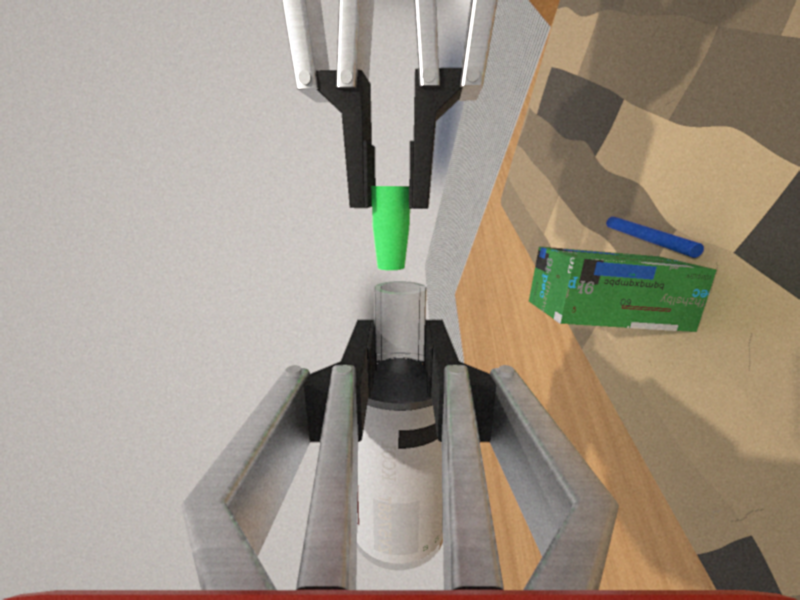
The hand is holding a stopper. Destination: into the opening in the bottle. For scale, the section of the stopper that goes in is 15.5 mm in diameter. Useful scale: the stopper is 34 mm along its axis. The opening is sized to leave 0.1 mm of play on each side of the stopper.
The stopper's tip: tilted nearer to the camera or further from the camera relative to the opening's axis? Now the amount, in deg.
0°

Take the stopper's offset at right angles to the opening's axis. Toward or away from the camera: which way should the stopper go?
Toward the camera

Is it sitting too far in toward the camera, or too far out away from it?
Too far out away from it
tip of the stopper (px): (391, 267)
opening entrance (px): (400, 287)
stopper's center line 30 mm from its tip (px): (391, 195)
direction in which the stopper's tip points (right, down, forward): [-0.01, 0.96, 0.29]
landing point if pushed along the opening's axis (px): (391, 277)
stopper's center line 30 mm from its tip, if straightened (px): (391, 195)
